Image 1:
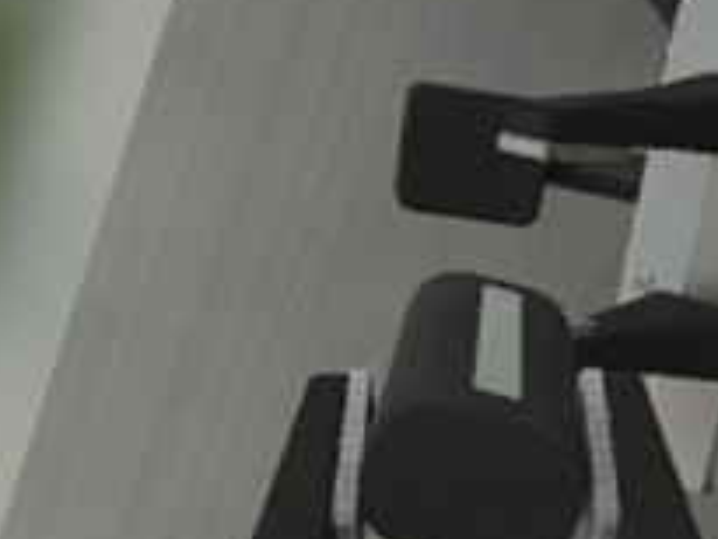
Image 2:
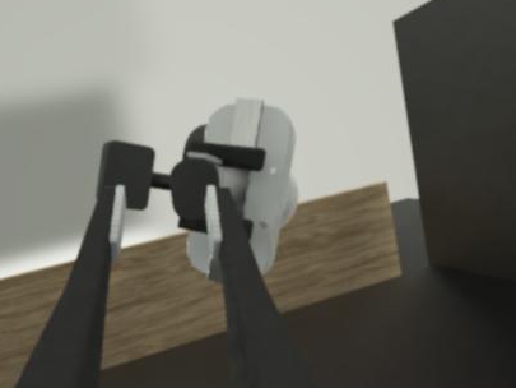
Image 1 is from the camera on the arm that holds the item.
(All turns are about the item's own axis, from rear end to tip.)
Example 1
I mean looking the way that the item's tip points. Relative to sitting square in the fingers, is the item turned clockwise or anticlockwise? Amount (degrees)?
15 deg clockwise
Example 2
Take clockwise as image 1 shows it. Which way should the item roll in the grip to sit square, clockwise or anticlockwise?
anticlockwise
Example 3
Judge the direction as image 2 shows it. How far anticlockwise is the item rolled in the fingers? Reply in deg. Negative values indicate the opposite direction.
15
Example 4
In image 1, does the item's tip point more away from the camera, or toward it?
away
